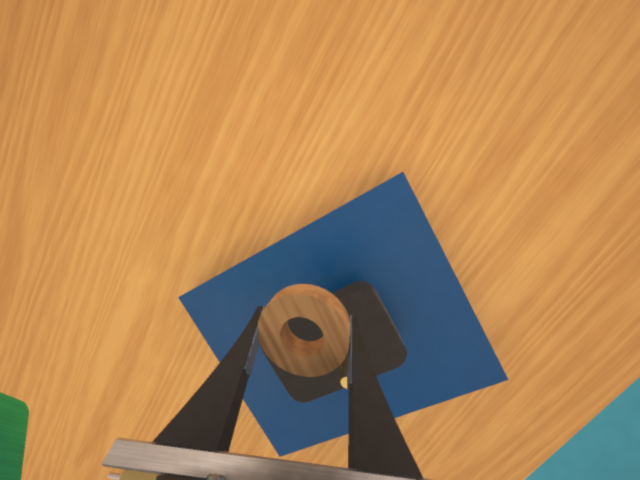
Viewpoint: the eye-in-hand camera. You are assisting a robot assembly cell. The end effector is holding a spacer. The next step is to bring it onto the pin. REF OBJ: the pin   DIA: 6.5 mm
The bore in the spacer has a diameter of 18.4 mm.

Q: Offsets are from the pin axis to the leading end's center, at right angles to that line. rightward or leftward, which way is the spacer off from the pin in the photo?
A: leftward
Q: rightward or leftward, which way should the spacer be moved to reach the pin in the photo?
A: rightward
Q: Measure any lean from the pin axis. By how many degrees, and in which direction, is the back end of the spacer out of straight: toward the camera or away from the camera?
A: 4°, away from the camera
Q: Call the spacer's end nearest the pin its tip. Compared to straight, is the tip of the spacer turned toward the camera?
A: Yes
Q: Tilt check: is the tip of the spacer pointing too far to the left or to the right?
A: right
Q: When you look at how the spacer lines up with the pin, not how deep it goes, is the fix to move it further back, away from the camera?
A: Yes
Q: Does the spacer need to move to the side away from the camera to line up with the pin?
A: Yes
